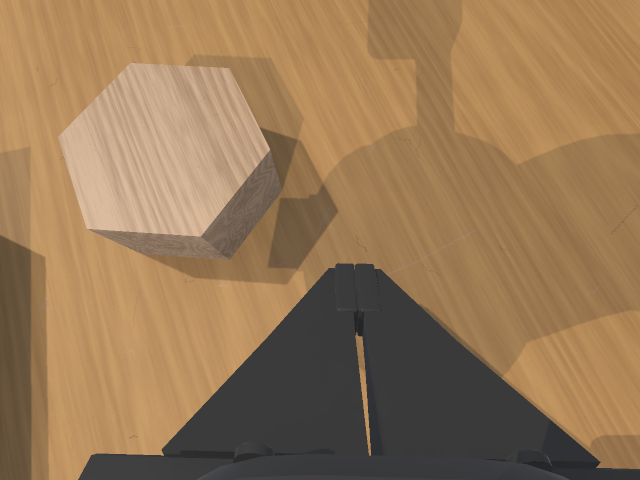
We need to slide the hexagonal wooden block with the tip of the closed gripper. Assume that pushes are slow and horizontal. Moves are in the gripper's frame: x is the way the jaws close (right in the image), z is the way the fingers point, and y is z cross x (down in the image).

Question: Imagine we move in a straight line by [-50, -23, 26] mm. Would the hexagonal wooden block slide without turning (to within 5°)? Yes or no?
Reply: Yes

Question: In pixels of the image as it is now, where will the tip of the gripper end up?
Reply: [202, 170]

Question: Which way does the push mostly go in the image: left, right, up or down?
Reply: left

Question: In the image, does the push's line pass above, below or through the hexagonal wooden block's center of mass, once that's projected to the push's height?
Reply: Through it
